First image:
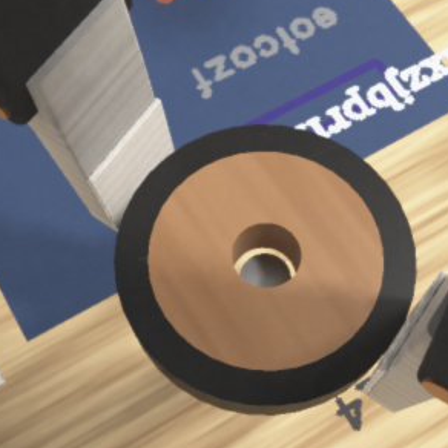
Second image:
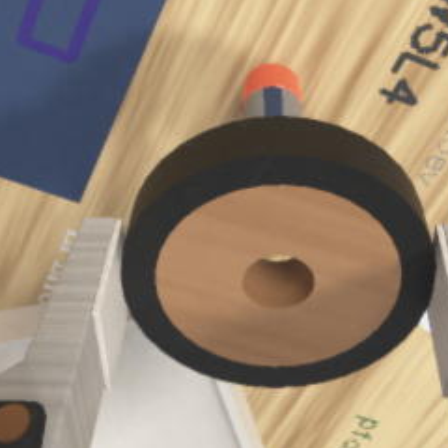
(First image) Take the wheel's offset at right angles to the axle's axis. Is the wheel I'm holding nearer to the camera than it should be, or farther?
It's nearer than it should be.
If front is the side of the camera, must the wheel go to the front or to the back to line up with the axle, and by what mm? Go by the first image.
To the back, 0.7 mm.
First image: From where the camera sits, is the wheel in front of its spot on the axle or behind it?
in front
